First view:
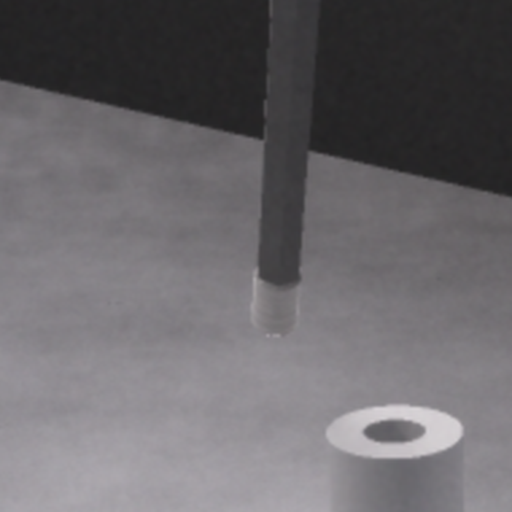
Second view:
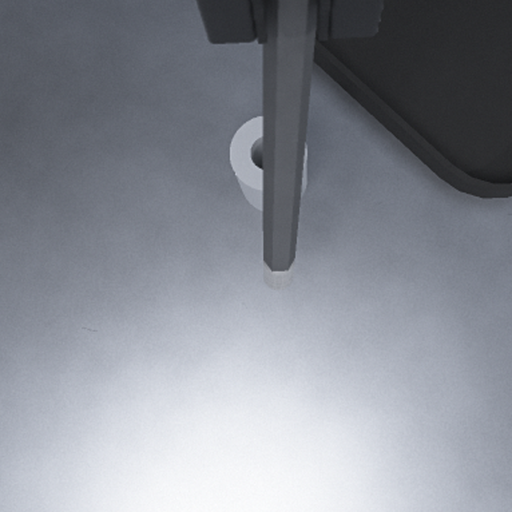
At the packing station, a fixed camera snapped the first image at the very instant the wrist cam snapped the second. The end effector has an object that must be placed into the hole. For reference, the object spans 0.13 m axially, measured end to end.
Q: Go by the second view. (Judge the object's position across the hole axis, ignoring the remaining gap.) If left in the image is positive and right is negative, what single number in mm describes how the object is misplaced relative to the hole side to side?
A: -3.6 mm

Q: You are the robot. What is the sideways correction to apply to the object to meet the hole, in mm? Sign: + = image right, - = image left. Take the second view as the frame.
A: -3.6 mm

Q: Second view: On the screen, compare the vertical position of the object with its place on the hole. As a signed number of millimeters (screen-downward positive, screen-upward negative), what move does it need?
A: -41.8 mm

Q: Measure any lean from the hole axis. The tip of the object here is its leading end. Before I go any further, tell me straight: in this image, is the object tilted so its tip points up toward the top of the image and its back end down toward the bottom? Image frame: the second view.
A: No

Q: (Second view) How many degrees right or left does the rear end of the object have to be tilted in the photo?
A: 3° left.
